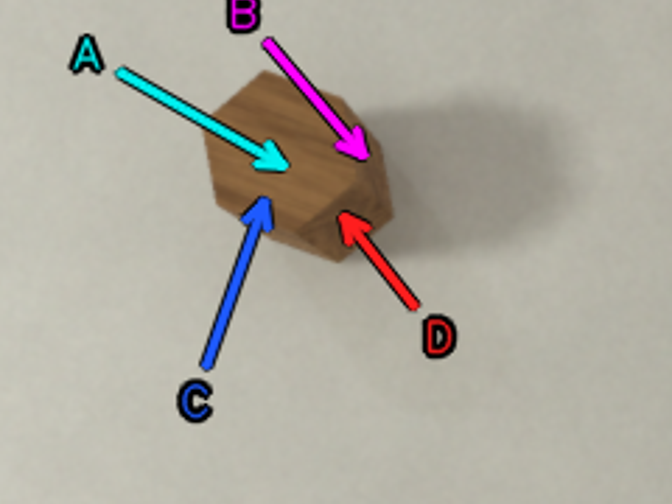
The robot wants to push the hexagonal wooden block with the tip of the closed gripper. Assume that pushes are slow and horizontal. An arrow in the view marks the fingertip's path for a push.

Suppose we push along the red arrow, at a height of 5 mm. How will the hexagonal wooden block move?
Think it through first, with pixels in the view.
The push goes from (413, 305) to (344, 217).
In the view, it goes mostly up.
The center of mass is at (303, 173). Projected to the push's height, it's at (320, 187).
The push's line passes through the center of mass.
Pushing up, through the center of mass, slides it with almost no turn.
Answer: It slides along with almost no turn.
